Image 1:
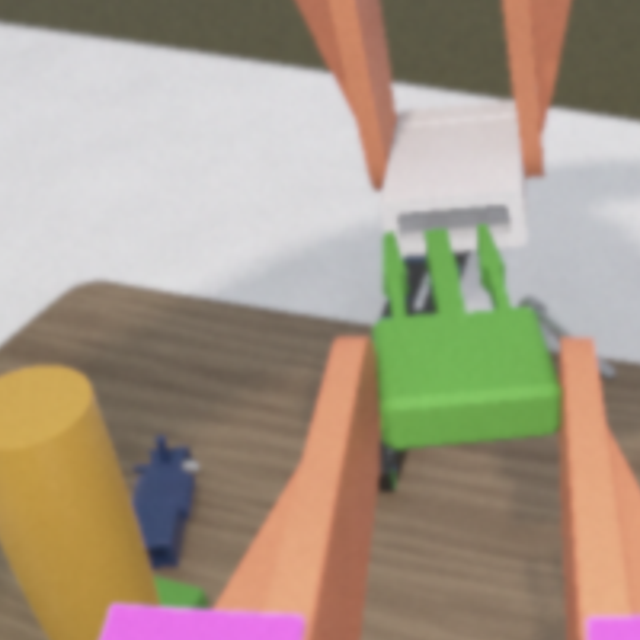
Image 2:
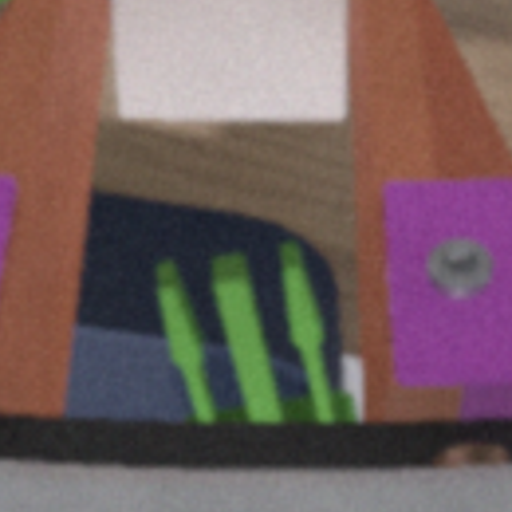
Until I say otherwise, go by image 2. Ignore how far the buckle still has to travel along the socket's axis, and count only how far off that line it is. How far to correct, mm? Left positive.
-1.3 mm
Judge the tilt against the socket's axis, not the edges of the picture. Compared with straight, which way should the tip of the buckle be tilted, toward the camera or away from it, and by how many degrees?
Toward the camera, 4°
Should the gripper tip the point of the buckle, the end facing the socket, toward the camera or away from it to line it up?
Toward the camera
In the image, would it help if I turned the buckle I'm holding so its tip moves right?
Yes
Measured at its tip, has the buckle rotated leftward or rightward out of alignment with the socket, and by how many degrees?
Leftward, 9°
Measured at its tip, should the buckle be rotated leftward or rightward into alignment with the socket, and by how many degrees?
Rightward, 9°
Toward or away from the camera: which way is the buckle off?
Toward the camera
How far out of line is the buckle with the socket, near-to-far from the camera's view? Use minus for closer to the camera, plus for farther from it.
-8.7 mm
